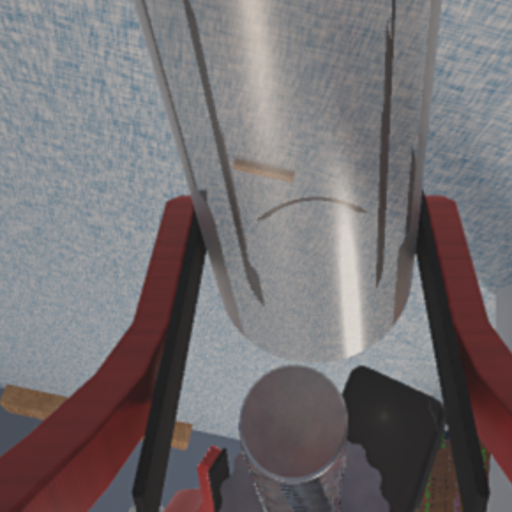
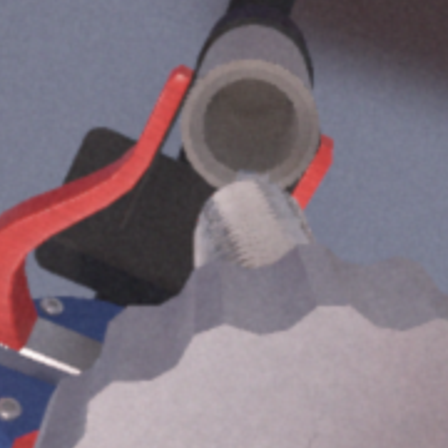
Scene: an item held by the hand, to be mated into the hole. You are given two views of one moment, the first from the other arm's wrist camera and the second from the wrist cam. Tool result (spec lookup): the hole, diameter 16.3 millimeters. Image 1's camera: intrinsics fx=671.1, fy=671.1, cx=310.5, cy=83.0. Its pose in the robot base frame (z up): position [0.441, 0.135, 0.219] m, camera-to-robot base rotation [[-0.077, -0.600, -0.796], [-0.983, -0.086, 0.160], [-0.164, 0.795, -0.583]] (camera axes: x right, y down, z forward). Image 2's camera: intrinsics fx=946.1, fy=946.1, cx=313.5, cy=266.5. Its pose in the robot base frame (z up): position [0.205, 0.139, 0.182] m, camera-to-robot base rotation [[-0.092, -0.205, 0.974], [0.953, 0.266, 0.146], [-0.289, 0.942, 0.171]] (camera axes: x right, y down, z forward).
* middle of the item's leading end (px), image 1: (293, 419)
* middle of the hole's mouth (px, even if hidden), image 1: (314, 266)
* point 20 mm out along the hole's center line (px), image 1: (321, 341)
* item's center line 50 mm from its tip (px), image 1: (300, 493)
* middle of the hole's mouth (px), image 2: (250, 129)
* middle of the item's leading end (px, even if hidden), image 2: (251, 231)
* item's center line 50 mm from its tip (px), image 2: (280, 376)
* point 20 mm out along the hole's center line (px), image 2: (248, 158)
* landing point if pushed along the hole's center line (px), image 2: (253, 180)
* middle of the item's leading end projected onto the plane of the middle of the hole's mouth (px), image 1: (276, 328)
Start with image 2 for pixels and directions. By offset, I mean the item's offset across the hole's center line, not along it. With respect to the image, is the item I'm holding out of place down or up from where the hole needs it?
down
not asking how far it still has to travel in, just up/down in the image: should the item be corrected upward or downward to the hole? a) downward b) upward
b
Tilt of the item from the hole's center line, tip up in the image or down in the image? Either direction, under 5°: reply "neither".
neither
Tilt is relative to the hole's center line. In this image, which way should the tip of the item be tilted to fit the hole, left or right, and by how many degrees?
Right, 4 degrees
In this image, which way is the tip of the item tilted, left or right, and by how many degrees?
Left, 4 degrees
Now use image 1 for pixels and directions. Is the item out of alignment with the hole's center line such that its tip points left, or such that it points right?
right
